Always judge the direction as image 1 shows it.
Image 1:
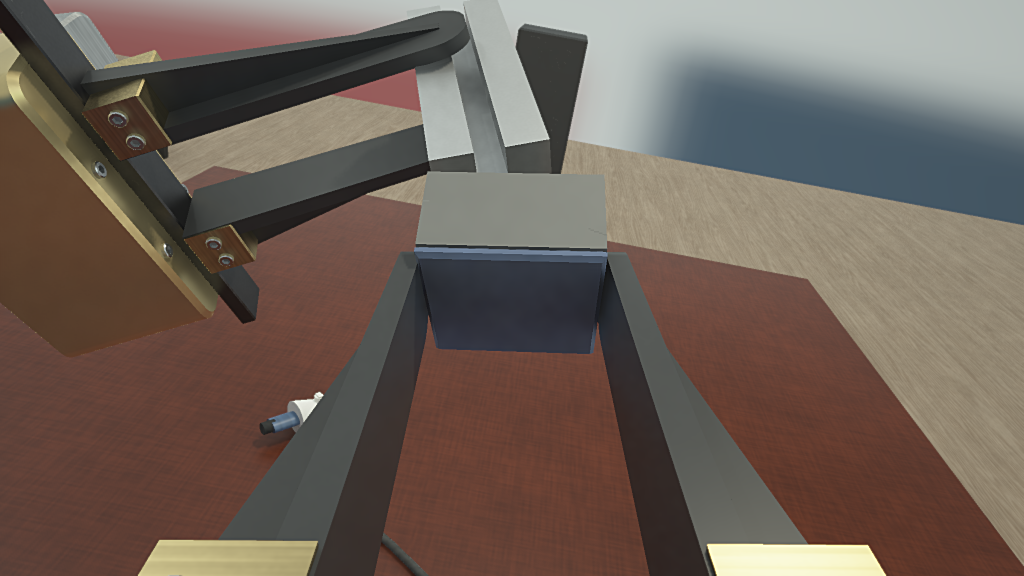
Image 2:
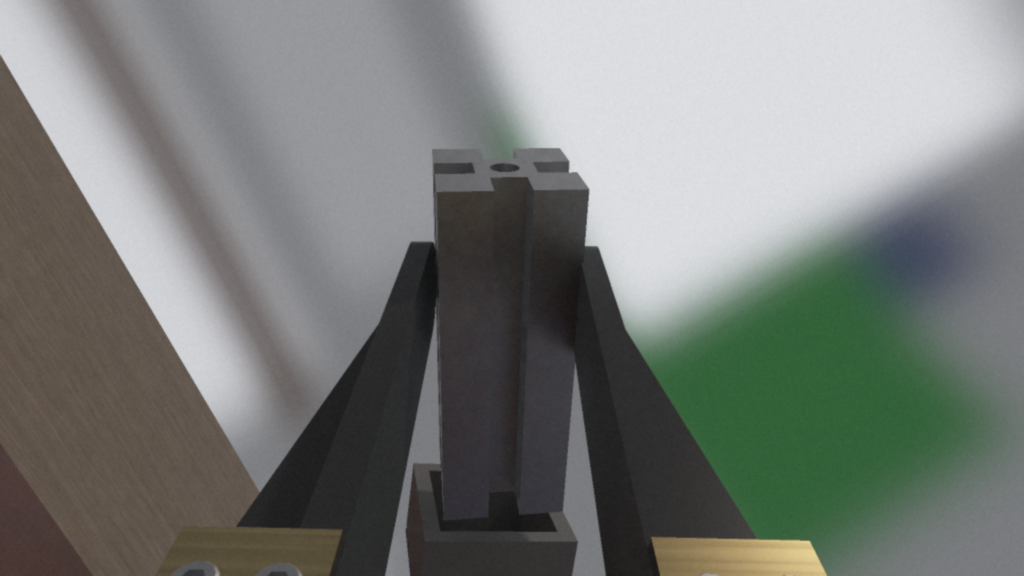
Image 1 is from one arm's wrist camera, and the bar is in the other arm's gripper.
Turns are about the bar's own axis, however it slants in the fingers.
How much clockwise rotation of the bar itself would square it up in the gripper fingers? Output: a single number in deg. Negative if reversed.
-8
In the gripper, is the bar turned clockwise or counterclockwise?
Clockwise
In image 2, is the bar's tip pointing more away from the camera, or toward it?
Away
